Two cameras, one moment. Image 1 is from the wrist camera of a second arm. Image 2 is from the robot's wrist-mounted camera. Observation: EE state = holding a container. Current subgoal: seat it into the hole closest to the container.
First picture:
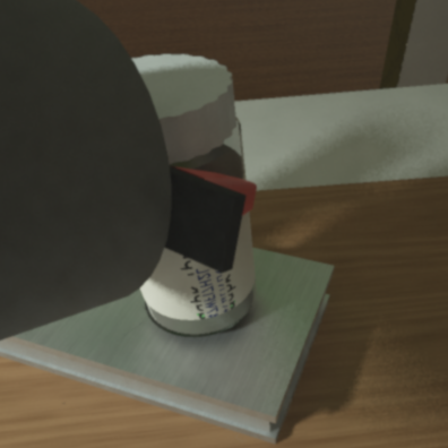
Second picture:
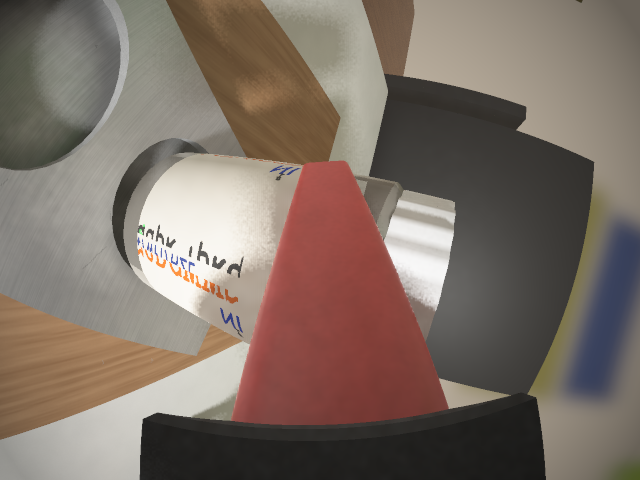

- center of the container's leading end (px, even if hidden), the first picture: [203, 295]
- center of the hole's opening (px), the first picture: [199, 295]
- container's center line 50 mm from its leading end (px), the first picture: [179, 199]
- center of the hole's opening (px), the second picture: [174, 210]
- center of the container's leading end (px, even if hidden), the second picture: [181, 223]
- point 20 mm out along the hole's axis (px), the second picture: [210, 222]
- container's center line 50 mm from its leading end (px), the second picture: [295, 260]
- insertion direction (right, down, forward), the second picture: [-0.91, -0.27, 0.32]
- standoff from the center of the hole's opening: 3.2 mm
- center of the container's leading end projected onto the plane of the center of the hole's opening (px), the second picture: [176, 221]
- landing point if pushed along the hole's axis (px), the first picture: [204, 300]
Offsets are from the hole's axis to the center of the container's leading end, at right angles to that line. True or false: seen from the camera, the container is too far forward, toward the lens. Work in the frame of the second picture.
False
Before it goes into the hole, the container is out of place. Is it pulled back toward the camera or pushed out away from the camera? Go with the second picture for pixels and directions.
Pushed out
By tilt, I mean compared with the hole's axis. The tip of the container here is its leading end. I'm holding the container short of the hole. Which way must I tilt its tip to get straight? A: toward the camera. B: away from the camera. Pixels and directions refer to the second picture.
A
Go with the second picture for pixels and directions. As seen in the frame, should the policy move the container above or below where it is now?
Above
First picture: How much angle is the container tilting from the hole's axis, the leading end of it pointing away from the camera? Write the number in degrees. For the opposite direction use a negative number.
-1
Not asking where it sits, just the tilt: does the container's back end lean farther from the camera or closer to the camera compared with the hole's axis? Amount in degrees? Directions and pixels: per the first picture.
farther, 1°
